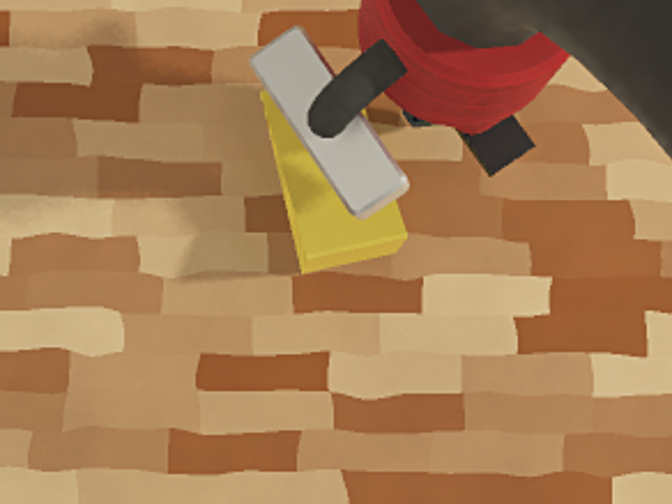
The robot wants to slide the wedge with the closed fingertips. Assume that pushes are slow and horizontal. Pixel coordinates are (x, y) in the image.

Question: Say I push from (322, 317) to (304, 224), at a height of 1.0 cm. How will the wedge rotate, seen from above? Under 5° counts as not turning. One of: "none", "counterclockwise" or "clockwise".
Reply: clockwise
